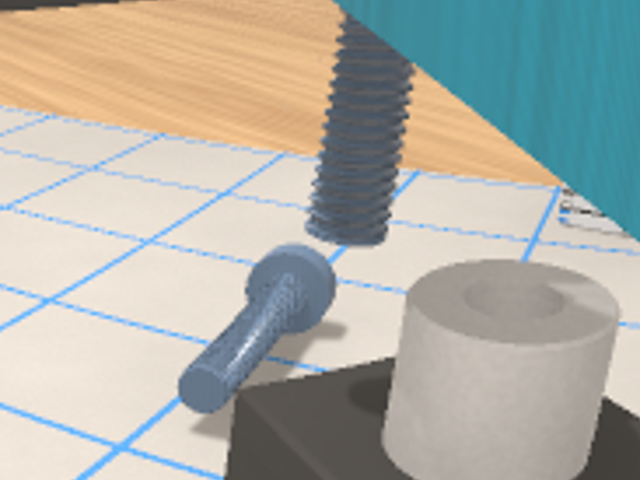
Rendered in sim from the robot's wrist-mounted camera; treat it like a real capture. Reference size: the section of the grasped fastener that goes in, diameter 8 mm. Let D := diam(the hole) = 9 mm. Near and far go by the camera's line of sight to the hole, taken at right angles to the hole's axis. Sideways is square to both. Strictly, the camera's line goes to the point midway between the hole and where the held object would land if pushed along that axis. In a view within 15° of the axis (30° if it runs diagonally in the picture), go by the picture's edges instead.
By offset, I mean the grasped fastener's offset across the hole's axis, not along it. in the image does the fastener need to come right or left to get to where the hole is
right

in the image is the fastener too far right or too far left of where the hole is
too far left

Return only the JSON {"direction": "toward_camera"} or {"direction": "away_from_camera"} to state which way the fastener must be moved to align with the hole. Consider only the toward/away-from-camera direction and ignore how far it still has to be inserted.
{"direction": "toward_camera"}

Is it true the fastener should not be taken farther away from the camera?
Yes

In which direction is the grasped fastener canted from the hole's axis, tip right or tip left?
Left

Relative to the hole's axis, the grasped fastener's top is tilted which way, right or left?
Right

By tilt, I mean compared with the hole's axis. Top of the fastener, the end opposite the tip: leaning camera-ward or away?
Away

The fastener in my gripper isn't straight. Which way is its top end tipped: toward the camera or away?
Away from the camera.
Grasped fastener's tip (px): (344, 234)
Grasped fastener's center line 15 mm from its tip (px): (373, 71)
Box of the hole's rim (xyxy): [463, 278, 565, 320]
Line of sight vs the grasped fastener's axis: 75 degrees
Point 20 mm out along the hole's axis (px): (543, 63)
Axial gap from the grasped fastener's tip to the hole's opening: 2 mm
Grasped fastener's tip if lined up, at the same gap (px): (518, 272)
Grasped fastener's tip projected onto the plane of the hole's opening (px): (341, 259)
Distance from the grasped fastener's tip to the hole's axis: 17 mm
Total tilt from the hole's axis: 7 degrees
